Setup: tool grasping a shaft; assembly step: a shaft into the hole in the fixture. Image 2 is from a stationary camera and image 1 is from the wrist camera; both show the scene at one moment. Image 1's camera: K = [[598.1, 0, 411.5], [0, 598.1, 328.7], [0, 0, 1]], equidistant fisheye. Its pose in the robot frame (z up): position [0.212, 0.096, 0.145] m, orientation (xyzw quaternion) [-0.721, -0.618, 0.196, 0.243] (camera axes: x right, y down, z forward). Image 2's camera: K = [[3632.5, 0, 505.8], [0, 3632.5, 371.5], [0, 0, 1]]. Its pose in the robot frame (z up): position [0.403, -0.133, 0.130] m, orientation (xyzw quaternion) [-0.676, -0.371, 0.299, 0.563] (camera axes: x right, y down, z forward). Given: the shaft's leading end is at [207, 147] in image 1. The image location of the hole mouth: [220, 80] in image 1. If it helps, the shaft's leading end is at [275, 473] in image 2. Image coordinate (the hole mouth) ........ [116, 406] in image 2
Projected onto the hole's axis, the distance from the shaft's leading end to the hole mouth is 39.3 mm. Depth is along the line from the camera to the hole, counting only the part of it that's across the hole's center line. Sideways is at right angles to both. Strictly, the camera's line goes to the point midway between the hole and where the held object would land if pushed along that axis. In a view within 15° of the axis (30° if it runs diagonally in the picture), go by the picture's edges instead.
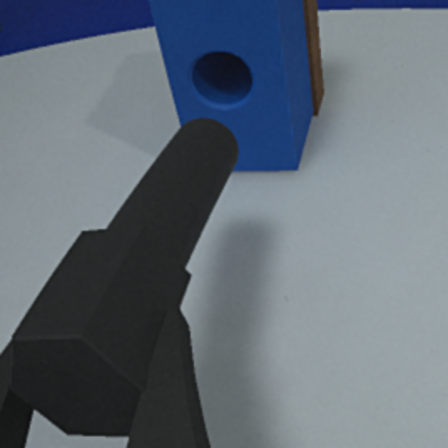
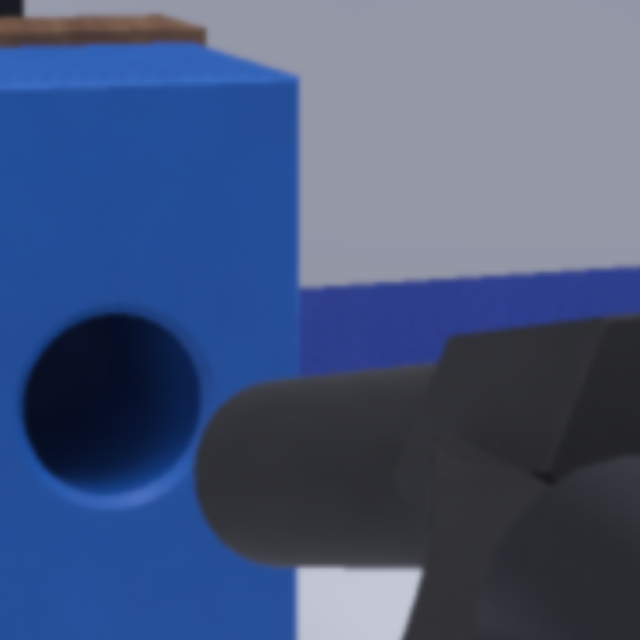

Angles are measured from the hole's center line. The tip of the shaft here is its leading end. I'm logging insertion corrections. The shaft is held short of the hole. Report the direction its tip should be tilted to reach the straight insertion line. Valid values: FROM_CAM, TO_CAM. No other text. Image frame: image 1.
TO_CAM
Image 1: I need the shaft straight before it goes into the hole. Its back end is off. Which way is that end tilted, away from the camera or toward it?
Toward the camera.
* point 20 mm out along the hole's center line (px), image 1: [204, 111]
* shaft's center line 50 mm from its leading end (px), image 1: [152, 236]
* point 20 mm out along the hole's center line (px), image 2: [166, 439]
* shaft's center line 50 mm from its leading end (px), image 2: [461, 465]
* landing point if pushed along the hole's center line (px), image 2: [167, 406]
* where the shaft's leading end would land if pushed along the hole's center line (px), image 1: [238, 80]
